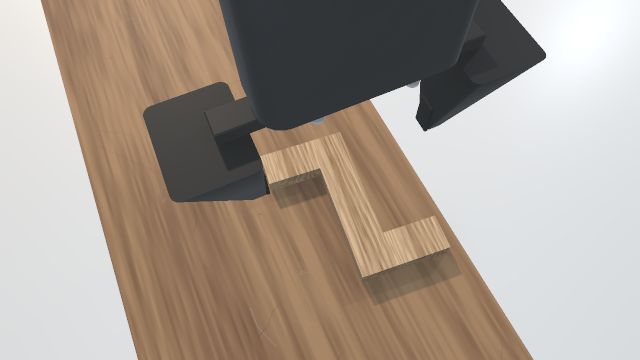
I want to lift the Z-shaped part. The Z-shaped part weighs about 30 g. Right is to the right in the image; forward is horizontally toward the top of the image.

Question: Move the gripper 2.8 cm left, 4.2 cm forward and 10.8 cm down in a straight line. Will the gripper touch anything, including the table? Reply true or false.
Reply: false
